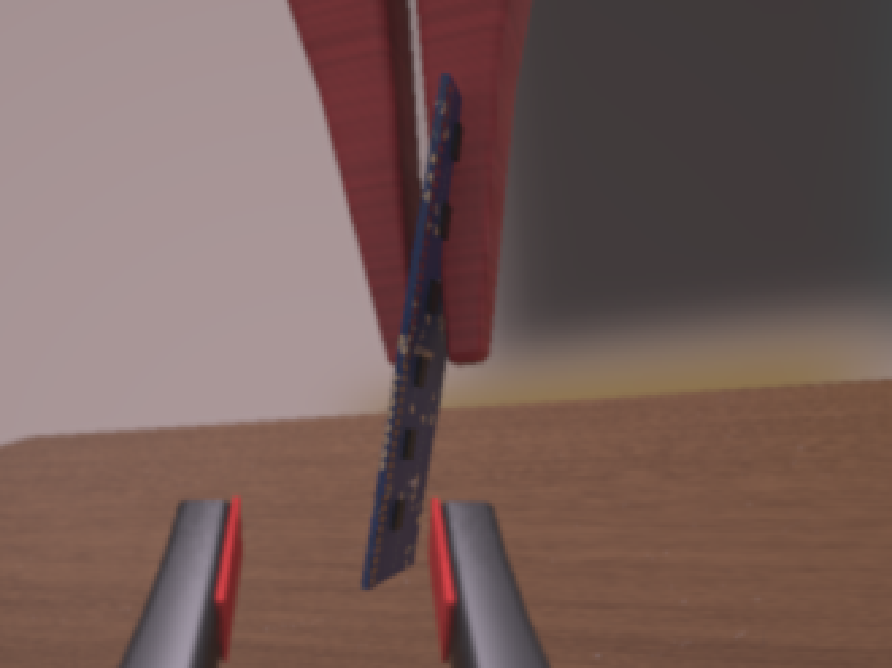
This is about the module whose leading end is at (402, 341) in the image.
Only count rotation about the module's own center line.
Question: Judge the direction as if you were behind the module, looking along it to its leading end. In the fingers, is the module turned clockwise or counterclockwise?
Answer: Counterclockwise
